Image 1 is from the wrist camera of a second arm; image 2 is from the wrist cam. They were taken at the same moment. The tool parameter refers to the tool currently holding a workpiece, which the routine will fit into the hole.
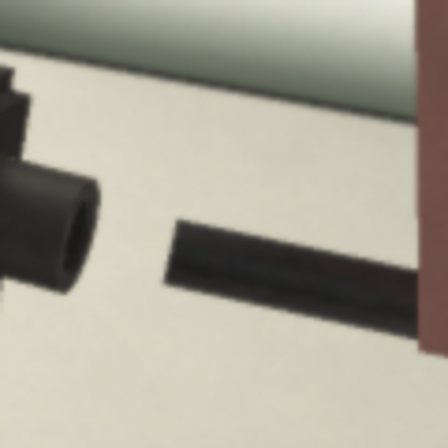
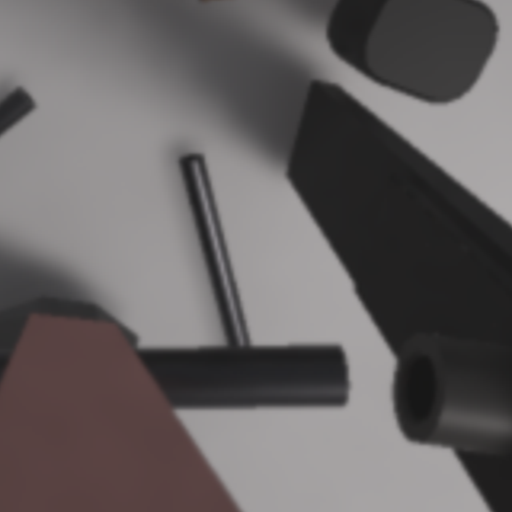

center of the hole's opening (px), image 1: (79, 236)
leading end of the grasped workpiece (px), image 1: (169, 251)
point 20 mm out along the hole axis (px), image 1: (217, 273)
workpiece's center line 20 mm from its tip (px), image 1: (316, 283)
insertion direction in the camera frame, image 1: [-0.90, -0.26, 0.35]
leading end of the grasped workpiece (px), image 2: (341, 375)
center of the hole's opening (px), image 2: (417, 387)
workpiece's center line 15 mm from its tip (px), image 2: (242, 377)
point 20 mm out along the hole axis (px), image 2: (293, 368)
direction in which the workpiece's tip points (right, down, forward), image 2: [1.00, -0.02, -0.01]
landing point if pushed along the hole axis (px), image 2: (423, 387)
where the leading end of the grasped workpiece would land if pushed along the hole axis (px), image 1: (78, 227)

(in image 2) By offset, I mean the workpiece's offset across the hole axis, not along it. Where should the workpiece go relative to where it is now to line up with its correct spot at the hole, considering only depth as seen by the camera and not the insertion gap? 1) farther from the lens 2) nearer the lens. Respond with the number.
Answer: 1

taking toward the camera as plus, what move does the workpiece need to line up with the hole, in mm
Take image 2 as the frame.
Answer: -2.0 mm

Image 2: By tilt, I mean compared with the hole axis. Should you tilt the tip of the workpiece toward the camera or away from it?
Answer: away

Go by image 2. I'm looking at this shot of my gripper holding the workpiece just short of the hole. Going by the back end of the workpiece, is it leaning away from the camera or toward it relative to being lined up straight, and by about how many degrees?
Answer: Away from the camera, 8°

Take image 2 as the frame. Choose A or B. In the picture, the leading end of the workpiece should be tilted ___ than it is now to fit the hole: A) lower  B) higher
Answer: A

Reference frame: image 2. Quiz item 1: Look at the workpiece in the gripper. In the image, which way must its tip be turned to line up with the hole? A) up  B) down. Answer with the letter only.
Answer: B
